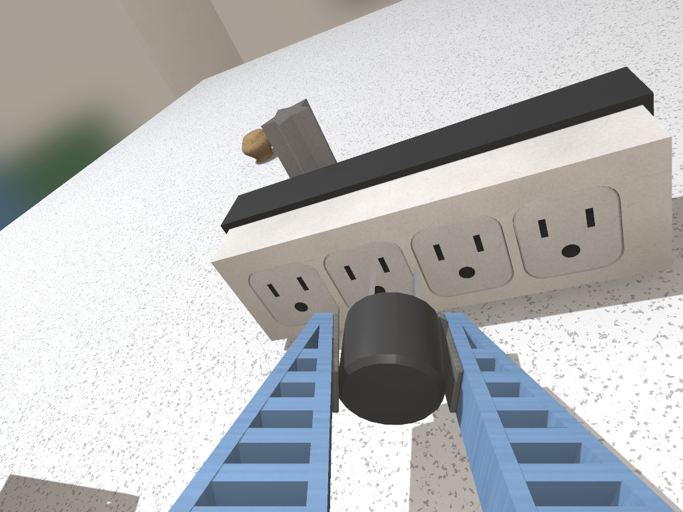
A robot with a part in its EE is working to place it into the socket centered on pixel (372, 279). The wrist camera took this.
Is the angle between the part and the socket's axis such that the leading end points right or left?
Left

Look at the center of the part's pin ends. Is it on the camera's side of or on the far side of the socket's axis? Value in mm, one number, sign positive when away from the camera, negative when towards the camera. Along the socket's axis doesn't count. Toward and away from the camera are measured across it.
-11.9

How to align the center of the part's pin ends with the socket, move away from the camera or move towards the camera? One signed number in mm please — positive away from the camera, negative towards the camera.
11.9

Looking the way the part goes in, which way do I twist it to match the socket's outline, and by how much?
Counterclockwise, 25°

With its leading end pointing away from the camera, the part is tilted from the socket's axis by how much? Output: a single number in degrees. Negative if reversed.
1

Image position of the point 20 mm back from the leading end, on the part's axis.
(391, 335)

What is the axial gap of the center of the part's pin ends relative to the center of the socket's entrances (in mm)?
14.4

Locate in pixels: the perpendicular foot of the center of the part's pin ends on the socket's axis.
(367, 309)

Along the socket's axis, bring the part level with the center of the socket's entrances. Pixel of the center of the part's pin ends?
(395, 256)

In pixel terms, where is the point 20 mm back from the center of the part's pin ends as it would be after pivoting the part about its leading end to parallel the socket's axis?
(388, 336)
